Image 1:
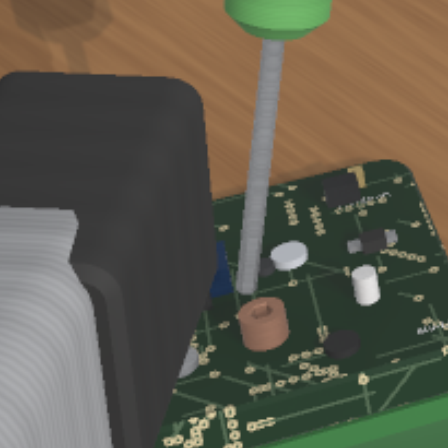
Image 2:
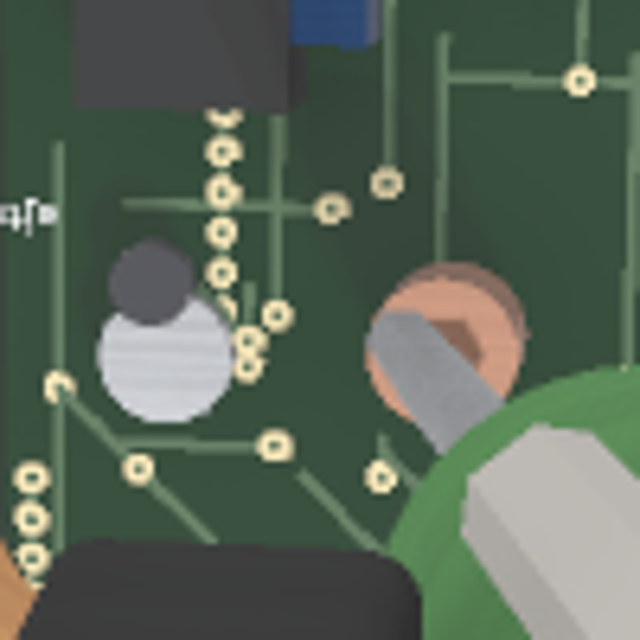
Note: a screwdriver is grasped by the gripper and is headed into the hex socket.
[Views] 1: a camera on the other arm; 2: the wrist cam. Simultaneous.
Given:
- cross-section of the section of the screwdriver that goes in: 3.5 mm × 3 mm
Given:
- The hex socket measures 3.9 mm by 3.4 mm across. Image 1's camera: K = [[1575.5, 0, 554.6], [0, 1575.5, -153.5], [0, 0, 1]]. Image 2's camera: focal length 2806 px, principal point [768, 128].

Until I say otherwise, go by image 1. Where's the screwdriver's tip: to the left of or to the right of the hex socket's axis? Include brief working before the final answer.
Tip at [245, 290], hex socket at [261, 310]
Gap along the axis ≈ 3.7 mm
Pushed straight in, it lands at [249, 308]
Its miss has a component of 10.8 px to the left
Scale that way ≈ 6.11 px/mm
Offset = 10.8 / 6.11 = 1.8 mm
Answer: left
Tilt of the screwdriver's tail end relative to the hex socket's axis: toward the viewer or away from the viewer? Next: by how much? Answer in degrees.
1 degree away
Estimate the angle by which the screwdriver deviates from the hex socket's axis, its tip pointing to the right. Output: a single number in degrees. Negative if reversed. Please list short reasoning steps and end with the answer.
Tip at [245, 290]
30 mm back along its center line: [264, 126]
If it were straight, that would be at [213, 133]
The difference has a component of 51.1 px to the right
At about 6.31 px/mm, that's 51.1 / 6.31 = 8.1 mm
Its tail end leans asin(8.1 / 30) = 16° that way, so its tip points to the left
Answer: -16
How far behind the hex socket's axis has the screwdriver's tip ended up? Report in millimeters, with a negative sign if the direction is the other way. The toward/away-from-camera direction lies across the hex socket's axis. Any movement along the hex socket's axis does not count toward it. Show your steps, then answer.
Image 1: tip at [245, 290], hex socket at [261, 310]
Image 2: tip at [399, 338], hex socket at [442, 354]
Let g be the gap along the axis, d the offset away from image 1's camera, and s the offset to the right in image 1
s ≈ -1.8 mm
In image 1 it looks 3.9 mm out along the axis: 0.83 g + 0.55 d = 3.9
In image 2 it looks 0.3 mm out along the axis: 0.23 g - 0.87 d - 0.44 s = 0.3
Solving: g = 3.7 mm, d = 1.5 mm
Answer: 1.5
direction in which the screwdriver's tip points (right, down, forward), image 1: [-0.15, 0.96, 0.24]
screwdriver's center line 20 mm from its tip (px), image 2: [469, 424]
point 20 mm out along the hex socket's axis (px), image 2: [392, 448]
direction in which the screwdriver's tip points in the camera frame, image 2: [-0.27, -0.11, 0.96]
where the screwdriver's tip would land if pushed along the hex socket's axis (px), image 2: [408, 324]
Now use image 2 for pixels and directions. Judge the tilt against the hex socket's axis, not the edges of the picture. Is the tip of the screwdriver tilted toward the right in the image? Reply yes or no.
no
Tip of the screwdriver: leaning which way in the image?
Left
